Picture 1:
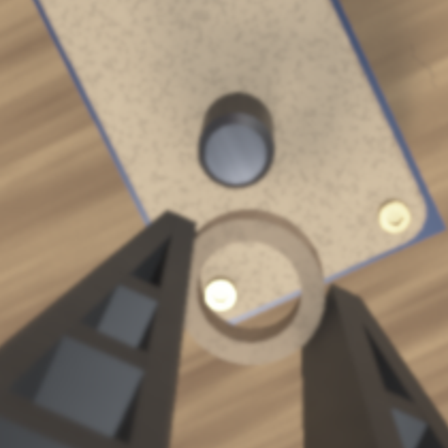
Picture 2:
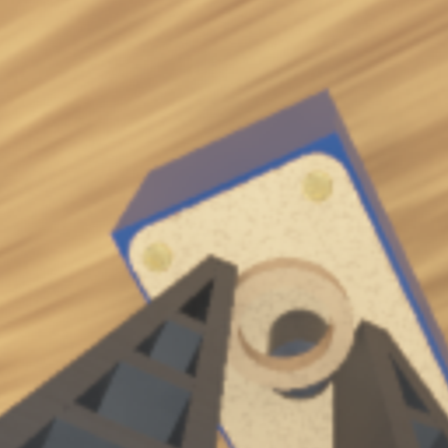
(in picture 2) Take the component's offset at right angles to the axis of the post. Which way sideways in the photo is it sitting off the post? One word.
left
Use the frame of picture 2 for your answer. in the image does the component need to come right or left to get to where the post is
right
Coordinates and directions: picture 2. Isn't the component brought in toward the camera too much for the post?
Yes
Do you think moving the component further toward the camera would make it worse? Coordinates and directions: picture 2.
Yes
